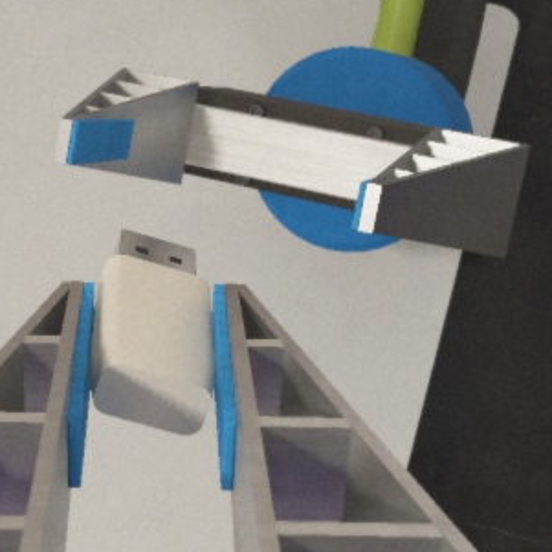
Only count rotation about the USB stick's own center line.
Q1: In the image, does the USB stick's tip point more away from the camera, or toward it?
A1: Away
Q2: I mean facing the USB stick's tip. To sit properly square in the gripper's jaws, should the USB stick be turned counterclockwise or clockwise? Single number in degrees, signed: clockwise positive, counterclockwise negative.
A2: 17.2
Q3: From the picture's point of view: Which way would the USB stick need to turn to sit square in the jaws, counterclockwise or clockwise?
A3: Counterclockwise
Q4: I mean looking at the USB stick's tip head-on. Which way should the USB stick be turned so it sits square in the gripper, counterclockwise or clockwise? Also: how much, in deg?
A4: 17.2° clockwise
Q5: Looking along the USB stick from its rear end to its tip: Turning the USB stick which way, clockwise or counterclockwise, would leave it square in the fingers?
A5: Counterclockwise
